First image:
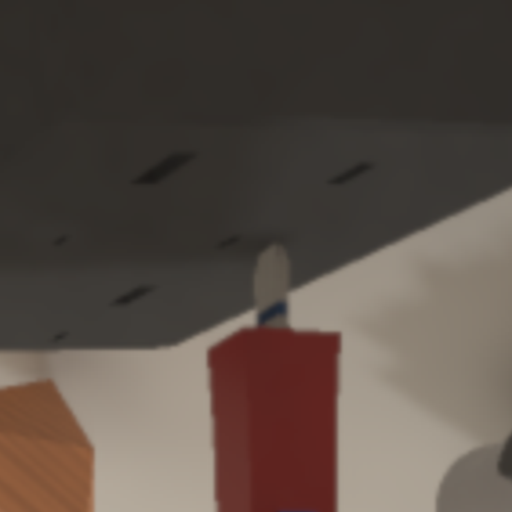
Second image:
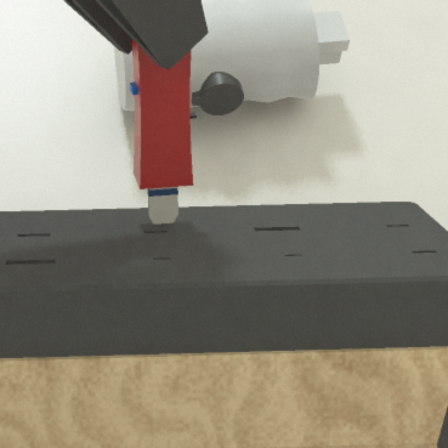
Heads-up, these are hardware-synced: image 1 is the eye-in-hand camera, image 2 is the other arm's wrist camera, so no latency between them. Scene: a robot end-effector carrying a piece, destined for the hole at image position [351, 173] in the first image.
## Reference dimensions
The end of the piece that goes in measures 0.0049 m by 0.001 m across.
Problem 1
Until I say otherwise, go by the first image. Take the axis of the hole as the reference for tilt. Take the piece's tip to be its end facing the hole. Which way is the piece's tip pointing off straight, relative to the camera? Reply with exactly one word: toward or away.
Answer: away

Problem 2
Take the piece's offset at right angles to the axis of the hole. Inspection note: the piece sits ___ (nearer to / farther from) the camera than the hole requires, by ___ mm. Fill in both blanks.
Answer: Farther from, 21 mm

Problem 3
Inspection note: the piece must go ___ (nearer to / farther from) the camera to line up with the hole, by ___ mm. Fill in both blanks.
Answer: Nearer to, 21 mm

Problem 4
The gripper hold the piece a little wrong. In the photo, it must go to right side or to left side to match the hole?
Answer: Right side

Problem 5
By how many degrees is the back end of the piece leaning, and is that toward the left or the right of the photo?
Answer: 4.4°, toward the left.

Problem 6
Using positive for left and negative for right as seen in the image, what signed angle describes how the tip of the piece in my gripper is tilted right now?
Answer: -4.4°

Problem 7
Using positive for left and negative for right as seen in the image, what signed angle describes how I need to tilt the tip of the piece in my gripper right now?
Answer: 4.4°
